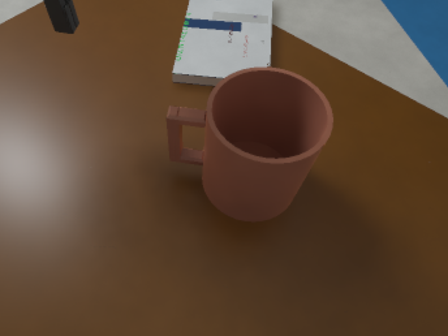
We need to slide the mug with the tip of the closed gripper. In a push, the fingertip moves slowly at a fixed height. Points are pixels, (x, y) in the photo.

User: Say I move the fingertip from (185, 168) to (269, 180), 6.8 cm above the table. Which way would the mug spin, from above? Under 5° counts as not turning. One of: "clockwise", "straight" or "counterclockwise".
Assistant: counterclockwise
